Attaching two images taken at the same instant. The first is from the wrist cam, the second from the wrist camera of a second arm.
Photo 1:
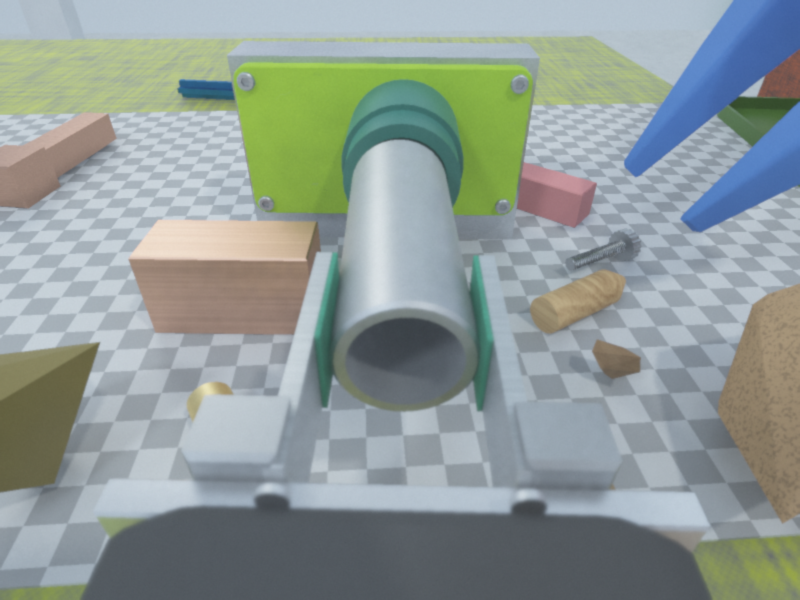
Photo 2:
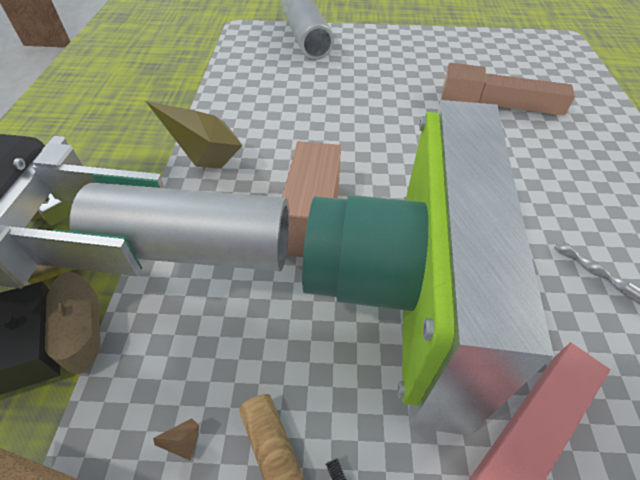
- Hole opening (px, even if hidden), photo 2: (310, 244)

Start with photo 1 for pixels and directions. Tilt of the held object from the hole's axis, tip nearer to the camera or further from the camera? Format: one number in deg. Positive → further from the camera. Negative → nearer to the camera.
0.2
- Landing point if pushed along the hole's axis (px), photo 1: (399, 171)

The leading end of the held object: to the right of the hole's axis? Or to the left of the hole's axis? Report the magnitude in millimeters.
Left, 0.8 mm
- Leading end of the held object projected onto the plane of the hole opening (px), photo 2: (310, 237)
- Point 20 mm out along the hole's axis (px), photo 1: (400, 209)
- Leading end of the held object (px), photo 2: (283, 234)
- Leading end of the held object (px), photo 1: (399, 186)
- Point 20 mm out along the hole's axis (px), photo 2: (263, 239)

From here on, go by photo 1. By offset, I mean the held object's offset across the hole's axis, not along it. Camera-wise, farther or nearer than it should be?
Nearer

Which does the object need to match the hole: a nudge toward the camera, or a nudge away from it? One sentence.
It needs a nudge away from the camera.
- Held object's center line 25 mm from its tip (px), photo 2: (225, 229)
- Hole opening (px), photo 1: (401, 182)
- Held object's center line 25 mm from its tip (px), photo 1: (400, 223)
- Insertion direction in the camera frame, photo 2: [0.99, 0.11, -0.07]

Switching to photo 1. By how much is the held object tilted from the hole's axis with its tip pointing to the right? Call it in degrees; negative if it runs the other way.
-2.1

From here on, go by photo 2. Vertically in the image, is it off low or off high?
High

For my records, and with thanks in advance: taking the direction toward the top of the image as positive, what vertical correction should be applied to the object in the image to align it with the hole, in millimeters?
-3.0 mm

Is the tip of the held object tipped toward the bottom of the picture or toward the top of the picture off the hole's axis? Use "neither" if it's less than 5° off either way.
neither

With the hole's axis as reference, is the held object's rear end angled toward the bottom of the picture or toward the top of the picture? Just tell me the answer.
Down

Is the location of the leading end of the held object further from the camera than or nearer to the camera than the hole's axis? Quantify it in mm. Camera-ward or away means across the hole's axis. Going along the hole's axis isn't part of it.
Nearer, 2.7 mm

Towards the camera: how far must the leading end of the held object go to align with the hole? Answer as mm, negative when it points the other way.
-2.7
